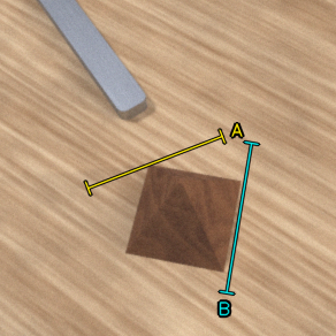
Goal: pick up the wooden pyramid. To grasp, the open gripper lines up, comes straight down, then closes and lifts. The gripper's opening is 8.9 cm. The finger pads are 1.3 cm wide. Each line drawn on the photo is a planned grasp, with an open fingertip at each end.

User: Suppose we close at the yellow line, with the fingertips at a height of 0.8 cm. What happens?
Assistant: It slips out of the fingers as they lift.
